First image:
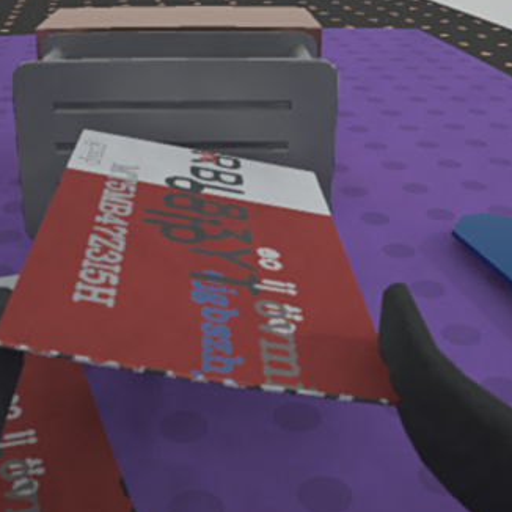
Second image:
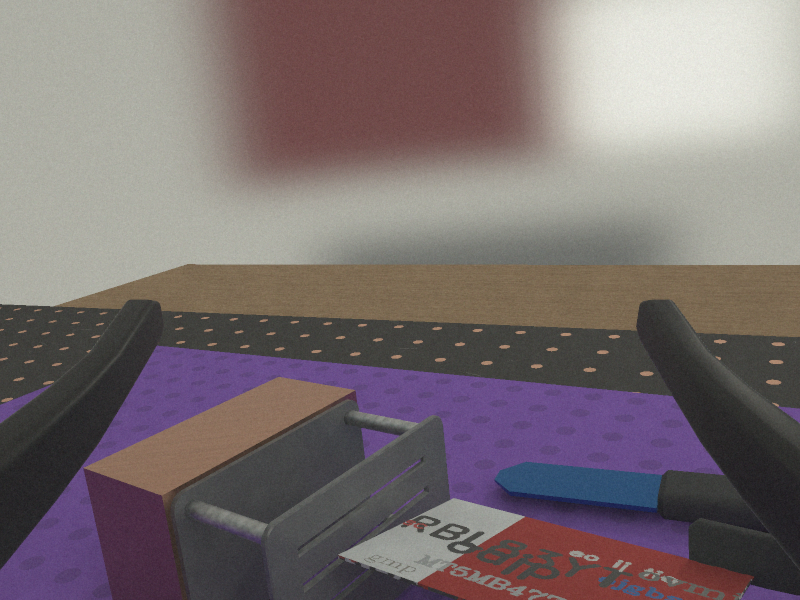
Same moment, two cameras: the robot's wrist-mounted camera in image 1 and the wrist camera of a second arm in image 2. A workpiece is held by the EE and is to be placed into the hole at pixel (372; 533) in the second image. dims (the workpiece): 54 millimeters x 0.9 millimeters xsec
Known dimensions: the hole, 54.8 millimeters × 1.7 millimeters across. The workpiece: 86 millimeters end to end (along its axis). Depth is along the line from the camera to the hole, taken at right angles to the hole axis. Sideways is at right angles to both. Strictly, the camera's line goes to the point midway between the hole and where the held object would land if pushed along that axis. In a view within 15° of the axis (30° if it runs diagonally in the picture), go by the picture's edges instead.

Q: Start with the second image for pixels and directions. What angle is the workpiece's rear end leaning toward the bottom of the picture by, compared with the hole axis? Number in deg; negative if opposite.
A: 0
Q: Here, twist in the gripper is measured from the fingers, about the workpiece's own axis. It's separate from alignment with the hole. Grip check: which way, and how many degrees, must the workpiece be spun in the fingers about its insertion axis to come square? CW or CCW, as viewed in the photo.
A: CCW 12°
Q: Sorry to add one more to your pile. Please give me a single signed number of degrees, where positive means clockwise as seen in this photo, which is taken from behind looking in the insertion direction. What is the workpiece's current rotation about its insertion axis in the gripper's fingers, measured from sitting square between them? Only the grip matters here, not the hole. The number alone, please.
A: 12
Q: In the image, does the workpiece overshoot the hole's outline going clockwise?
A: Yes.
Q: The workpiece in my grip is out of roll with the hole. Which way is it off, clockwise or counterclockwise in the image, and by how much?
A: Clockwise, by 12°.
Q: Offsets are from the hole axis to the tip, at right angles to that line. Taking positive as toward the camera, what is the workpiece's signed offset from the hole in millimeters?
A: -5.0 mm
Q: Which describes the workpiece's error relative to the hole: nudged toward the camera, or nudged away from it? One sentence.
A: It's nudged away from the camera.
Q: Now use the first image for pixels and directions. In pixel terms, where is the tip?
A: (199, 152)
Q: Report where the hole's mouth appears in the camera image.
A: (171, 147)
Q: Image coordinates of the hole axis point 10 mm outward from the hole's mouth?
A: (170, 161)
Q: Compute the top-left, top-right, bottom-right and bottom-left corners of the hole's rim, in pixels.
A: (59, 144), (284, 143), (284, 150), (59, 151)
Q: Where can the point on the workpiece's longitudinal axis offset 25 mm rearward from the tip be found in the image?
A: (200, 194)
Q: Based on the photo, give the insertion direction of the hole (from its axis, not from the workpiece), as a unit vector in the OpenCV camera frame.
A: [-0.07, -0.37, 0.93]
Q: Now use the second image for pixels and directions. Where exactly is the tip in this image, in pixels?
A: (401, 525)
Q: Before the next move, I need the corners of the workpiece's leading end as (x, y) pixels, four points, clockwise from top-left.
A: (340, 552), (450, 499), (450, 502), (340, 556)
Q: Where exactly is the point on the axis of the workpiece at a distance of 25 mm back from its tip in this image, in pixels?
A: (478, 547)
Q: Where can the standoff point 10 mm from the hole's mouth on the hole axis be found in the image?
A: (401, 542)
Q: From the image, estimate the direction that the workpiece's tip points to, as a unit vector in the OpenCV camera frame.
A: [-0.80, -0.06, 0.59]
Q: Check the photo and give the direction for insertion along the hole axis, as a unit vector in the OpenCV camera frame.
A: [-0.80, -0.06, 0.59]
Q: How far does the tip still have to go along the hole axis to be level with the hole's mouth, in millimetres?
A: 5.1 mm
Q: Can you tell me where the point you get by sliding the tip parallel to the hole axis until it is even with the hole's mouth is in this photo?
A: (386, 520)
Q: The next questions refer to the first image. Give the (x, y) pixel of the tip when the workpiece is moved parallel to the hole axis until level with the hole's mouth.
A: (199, 145)
